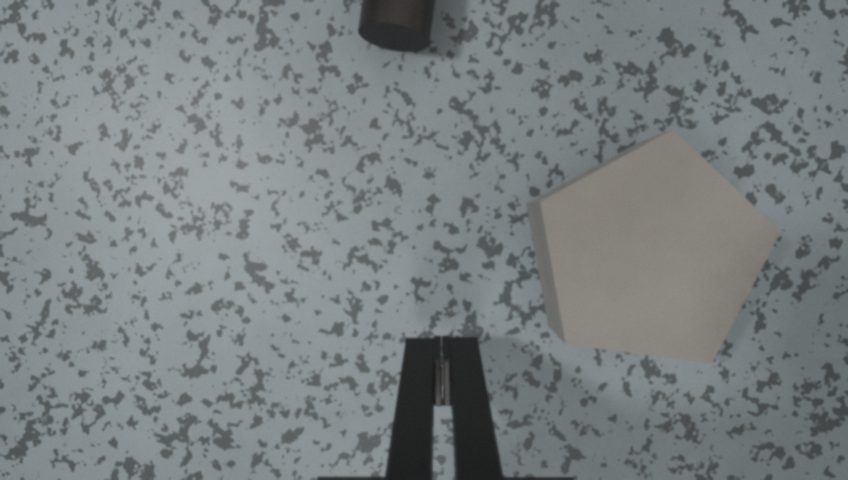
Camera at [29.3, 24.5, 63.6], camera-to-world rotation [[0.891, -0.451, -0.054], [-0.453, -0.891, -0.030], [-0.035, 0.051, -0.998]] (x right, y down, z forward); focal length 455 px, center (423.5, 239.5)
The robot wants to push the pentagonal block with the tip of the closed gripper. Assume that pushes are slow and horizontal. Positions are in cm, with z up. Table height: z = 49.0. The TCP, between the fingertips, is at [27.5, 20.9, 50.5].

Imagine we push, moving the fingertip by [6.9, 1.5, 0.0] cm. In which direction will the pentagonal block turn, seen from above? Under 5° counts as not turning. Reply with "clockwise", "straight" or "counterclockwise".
clockwise
